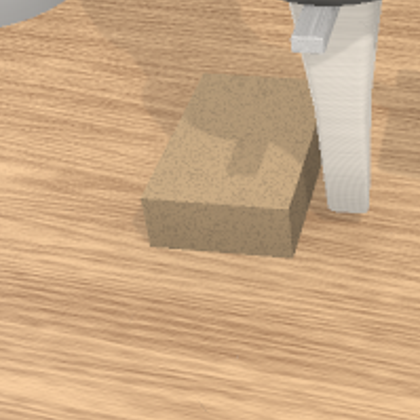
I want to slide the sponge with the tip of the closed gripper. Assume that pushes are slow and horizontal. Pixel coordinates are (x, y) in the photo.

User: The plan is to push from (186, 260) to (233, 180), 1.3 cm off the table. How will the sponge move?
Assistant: It slides along with almost no turn.
